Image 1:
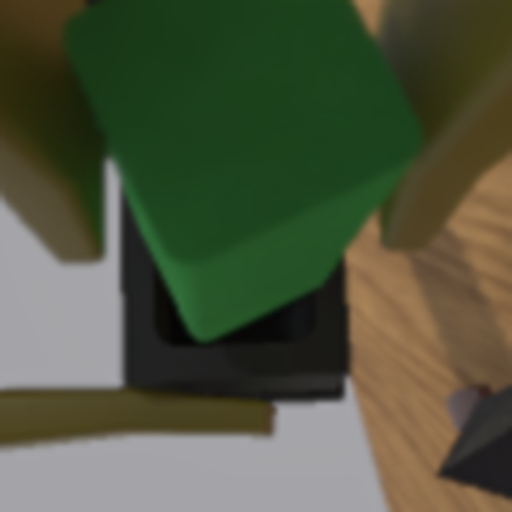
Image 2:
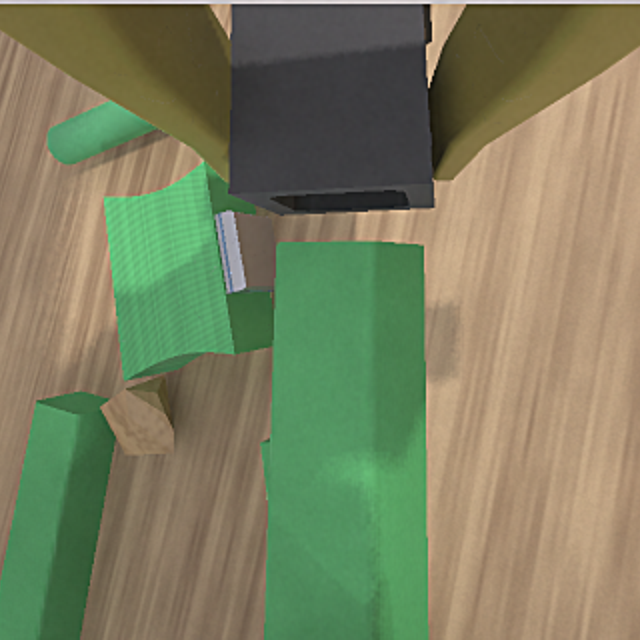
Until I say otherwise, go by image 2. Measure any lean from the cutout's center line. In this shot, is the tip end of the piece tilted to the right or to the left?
It's tilted to the right.
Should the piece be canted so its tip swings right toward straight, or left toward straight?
Left
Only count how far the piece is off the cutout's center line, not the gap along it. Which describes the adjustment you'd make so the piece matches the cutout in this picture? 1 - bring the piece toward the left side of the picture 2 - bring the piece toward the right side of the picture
1
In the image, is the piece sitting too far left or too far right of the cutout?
Right
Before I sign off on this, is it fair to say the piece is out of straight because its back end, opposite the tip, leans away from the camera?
Yes
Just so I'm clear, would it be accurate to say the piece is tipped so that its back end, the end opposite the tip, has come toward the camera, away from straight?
No
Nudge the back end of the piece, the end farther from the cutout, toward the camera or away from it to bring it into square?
Toward the camera
